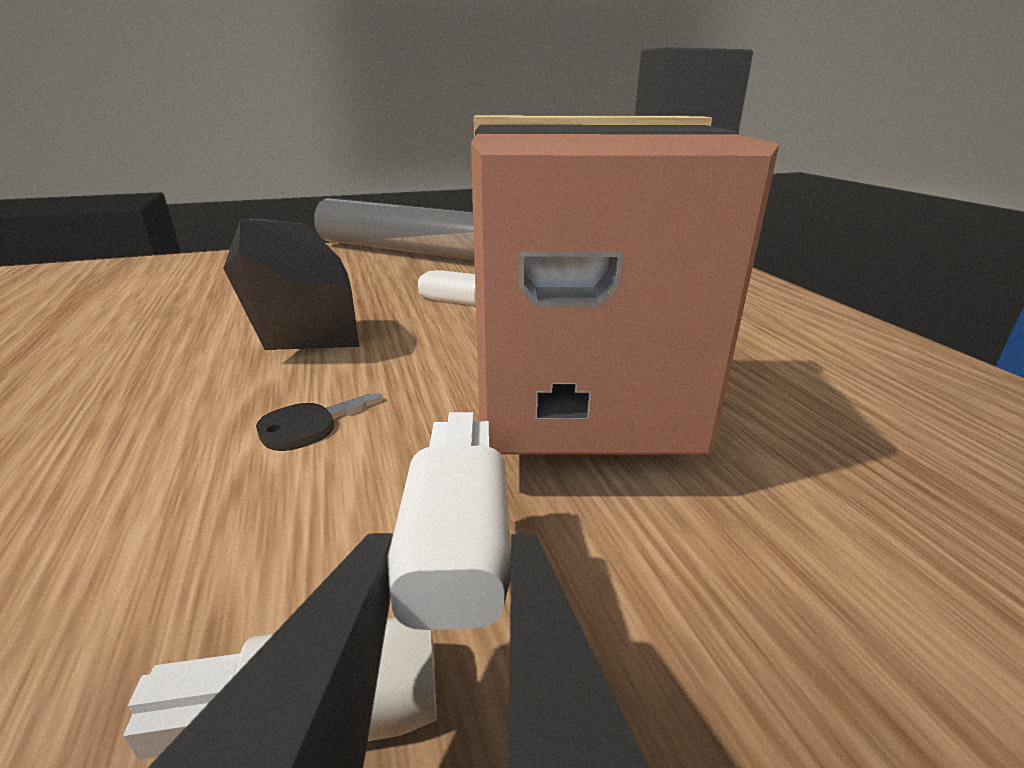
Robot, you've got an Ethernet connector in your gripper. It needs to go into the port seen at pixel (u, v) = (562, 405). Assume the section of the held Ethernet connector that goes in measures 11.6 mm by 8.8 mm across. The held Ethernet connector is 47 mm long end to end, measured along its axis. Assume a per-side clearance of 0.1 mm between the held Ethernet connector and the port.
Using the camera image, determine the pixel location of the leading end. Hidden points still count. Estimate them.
(461, 434)

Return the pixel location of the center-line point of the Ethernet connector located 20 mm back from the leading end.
(457, 488)

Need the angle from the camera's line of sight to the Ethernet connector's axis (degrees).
29

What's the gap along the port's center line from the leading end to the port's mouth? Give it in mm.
11 mm

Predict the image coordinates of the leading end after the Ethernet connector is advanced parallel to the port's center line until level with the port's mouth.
(465, 408)

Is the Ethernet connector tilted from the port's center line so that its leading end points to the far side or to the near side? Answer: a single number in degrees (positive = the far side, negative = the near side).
5

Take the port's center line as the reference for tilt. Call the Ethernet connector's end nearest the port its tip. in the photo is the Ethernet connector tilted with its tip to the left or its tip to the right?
left

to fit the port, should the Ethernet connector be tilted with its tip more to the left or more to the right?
right

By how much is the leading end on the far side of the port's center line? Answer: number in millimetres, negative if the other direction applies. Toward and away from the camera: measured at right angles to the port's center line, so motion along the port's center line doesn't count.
0

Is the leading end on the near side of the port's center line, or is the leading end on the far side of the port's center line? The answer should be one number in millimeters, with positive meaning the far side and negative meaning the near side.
0

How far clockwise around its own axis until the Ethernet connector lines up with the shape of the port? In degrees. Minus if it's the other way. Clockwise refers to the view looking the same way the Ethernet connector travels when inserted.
0

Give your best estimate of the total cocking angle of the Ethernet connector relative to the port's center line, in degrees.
5
